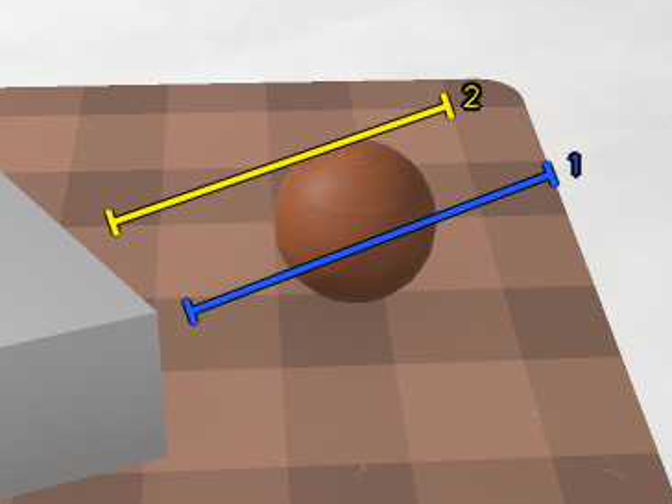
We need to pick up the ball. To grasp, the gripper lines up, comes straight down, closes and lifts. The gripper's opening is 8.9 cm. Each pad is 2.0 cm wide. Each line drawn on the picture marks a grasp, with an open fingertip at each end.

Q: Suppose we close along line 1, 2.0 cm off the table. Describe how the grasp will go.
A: It's held firmly, and lifts cleanly.
